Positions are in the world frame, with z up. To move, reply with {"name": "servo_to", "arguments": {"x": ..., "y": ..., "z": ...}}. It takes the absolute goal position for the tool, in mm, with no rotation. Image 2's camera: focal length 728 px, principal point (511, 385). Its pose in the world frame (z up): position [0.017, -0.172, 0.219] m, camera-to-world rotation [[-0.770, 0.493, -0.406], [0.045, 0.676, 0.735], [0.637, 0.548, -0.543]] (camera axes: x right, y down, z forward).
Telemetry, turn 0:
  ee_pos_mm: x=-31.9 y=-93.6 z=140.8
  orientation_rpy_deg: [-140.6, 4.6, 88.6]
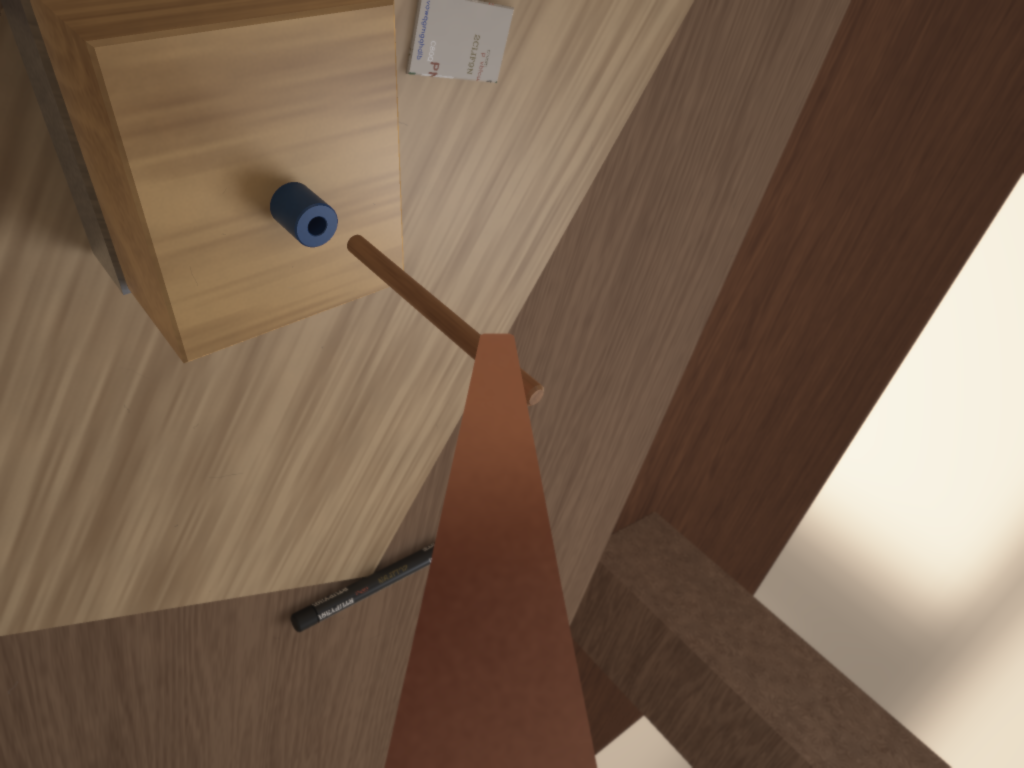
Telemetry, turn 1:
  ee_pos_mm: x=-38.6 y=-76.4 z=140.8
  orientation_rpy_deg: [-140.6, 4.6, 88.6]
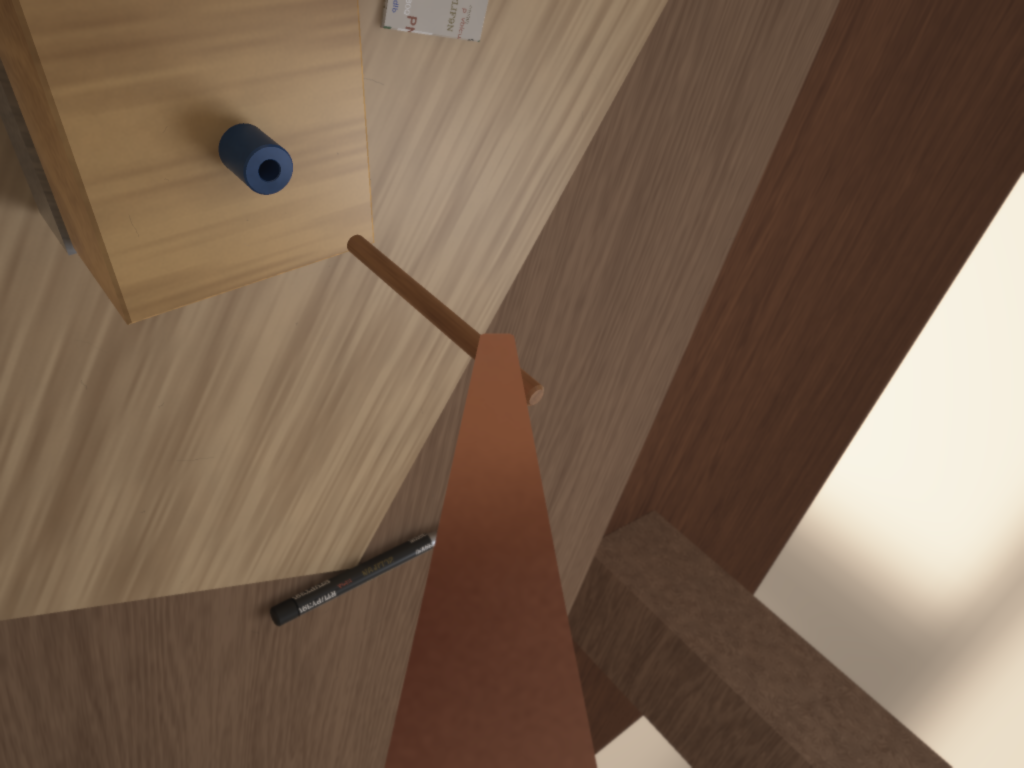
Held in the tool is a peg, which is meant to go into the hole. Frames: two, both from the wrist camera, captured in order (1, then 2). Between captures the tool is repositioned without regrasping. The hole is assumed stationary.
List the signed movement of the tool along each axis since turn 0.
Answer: x=-6.7 y=17.2 z=0.0
